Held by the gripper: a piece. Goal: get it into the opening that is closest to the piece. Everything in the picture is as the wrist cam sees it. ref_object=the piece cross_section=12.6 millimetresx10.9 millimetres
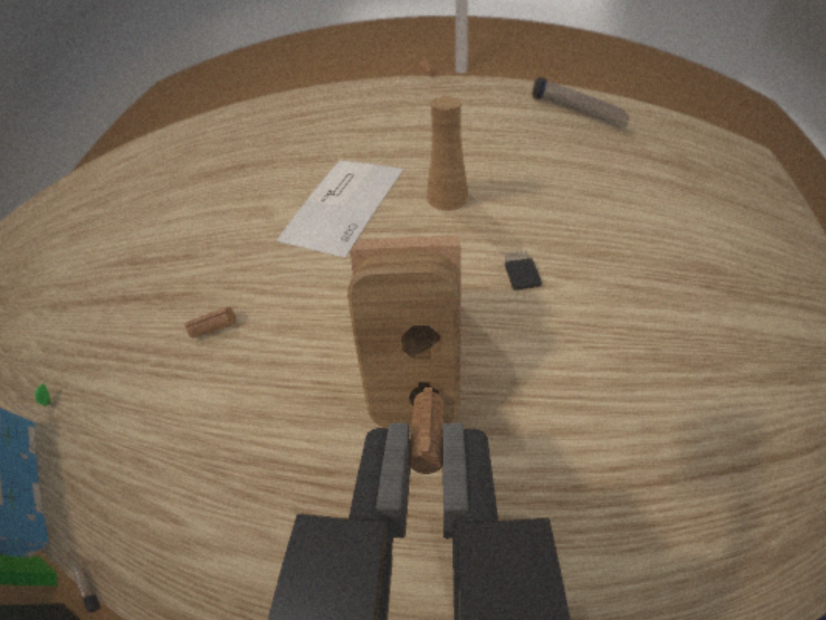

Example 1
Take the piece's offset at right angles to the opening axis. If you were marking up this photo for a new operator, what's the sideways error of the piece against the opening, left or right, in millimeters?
Right, 1 mm
